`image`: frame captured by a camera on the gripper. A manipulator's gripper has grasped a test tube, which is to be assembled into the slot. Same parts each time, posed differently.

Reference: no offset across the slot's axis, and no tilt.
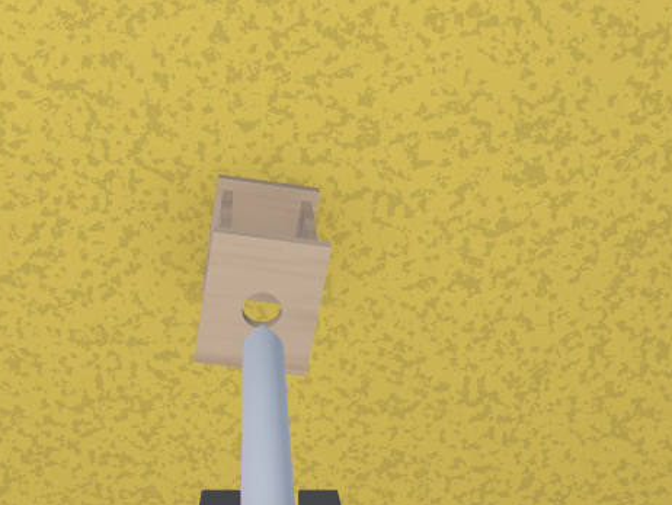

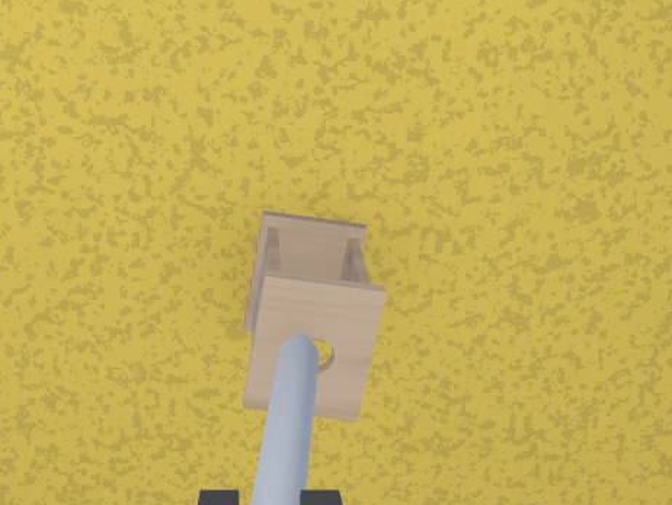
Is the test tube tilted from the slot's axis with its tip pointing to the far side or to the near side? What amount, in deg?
far side, 3°
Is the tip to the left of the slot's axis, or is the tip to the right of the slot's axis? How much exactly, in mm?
left, 2.5 mm
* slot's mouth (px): (313, 355)
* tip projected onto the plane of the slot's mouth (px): (301, 336)

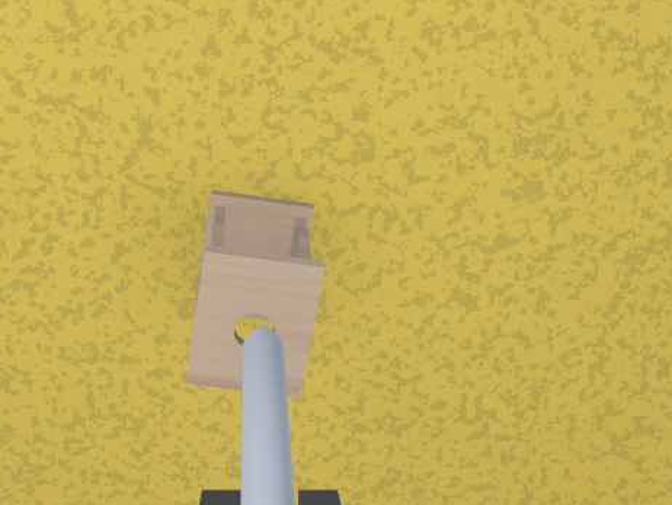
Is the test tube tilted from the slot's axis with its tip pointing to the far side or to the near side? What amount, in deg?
0°
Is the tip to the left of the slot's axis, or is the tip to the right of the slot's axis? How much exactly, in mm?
right, 2.1 mm
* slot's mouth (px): (254, 331)
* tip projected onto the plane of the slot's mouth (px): (262, 322)

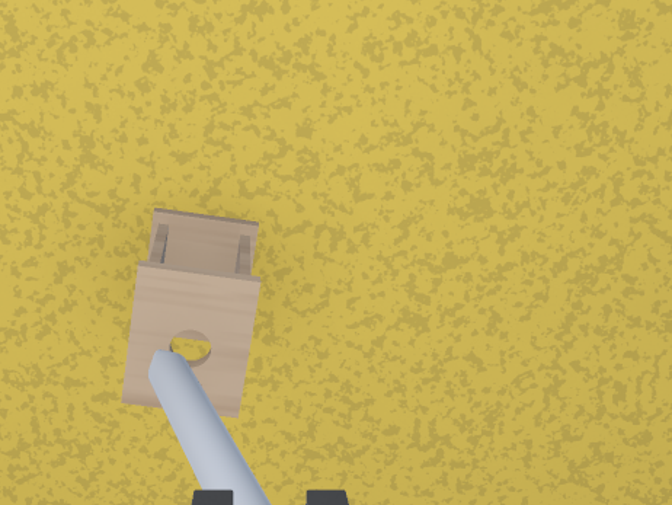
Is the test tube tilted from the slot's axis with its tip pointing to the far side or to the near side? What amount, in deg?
far side, 4°
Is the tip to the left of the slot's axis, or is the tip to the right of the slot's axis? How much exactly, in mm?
left, 7.7 mm
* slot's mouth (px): (190, 348)
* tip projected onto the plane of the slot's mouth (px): (160, 349)

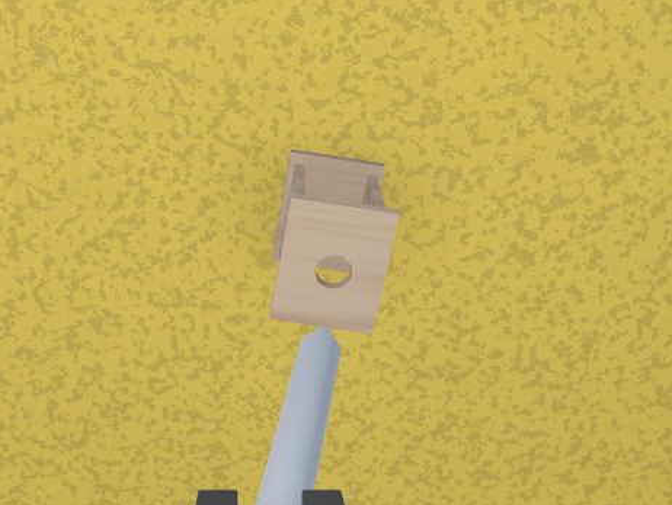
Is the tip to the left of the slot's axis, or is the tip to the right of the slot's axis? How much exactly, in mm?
left, 4.1 mm
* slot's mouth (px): (333, 272)
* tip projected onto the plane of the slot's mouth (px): (319, 271)

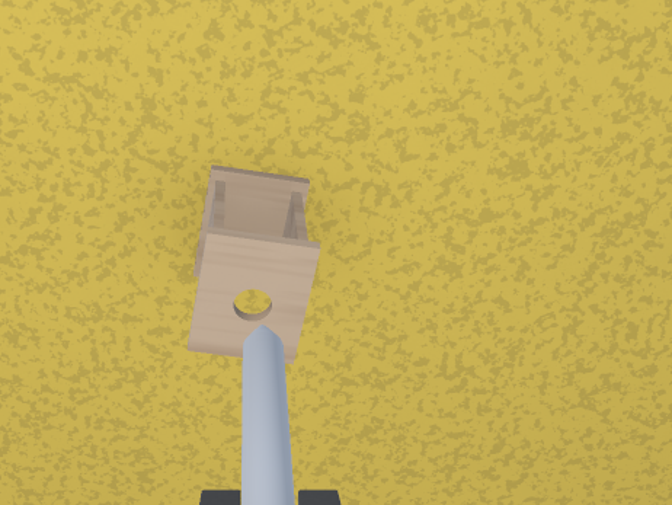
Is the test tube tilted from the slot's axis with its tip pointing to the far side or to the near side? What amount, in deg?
far side, 6°
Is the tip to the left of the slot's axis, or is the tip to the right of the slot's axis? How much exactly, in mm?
right, 2.4 mm
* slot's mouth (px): (252, 305)
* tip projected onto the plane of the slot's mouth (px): (260, 287)

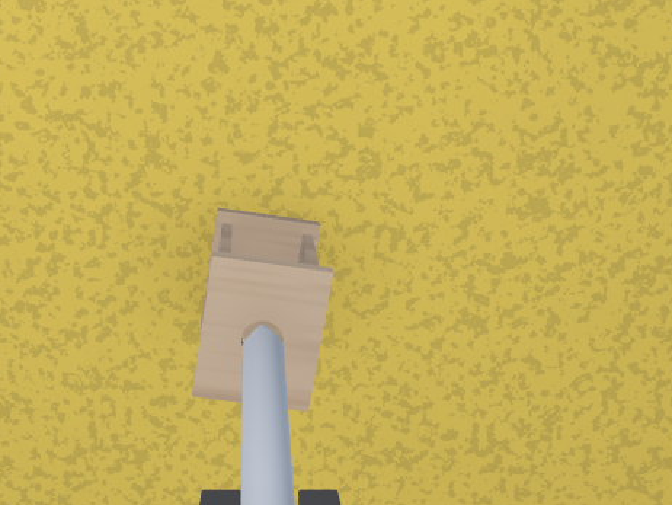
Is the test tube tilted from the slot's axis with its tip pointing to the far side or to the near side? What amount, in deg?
near side, 6°
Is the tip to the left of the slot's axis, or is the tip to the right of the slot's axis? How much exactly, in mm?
right, 0.2 mm
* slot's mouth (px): (262, 340)
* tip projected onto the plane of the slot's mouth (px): (262, 328)

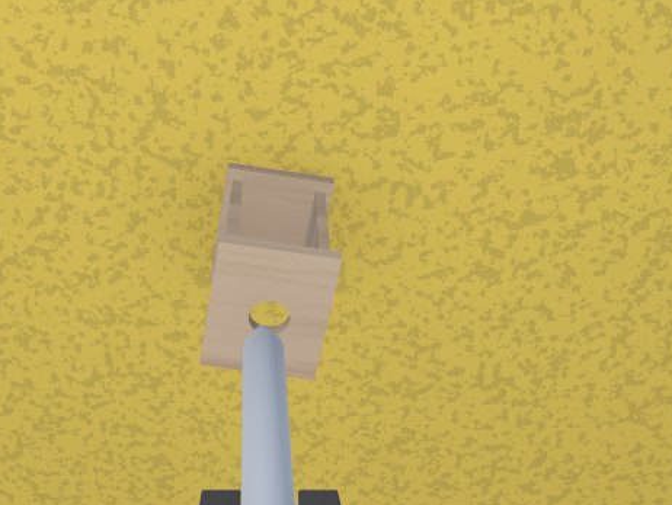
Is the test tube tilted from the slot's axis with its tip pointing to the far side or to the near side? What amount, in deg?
far side, 8°
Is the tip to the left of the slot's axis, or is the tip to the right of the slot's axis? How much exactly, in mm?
left, 1.7 mm
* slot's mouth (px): (269, 318)
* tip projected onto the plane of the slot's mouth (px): (262, 324)
